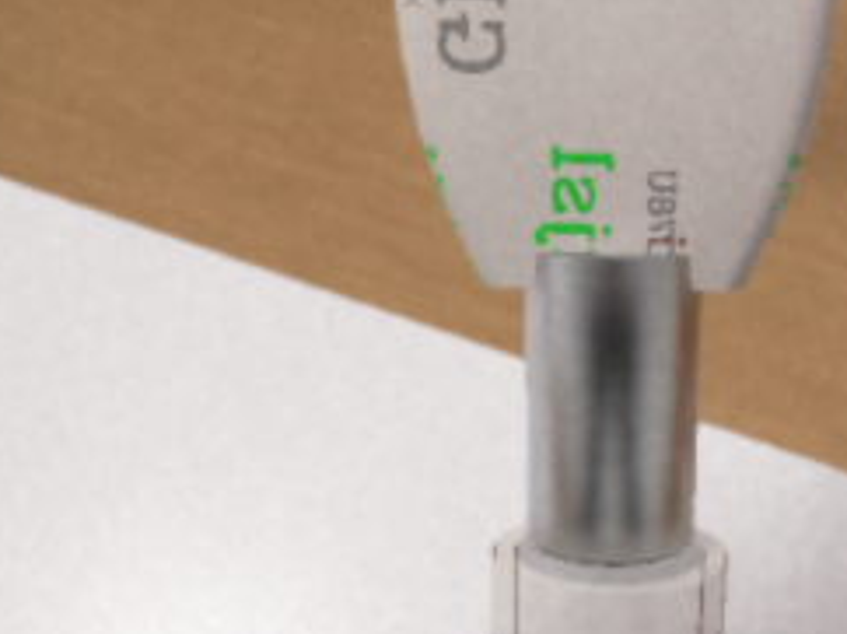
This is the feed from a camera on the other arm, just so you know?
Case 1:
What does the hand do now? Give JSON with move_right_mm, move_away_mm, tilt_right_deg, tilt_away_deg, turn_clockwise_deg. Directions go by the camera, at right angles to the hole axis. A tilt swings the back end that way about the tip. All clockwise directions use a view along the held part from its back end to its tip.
{"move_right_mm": 0.0, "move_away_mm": 0.0, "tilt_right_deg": 1, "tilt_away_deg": 0, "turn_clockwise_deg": 0}
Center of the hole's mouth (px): [610, 550]
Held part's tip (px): [610, 538]
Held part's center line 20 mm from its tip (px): [613, 315]
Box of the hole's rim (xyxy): [515, 519, 705, 585]
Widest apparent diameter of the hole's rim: 190 px
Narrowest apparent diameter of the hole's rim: 65 px
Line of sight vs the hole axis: 70°
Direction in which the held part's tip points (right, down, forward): [-0.03, 0.97, 0.26]
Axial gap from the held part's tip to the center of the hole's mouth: 1.1 mm
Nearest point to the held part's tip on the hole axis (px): [611, 538]
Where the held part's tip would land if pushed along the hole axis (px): [610, 549]
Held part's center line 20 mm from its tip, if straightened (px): [617, 314]
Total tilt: 1°
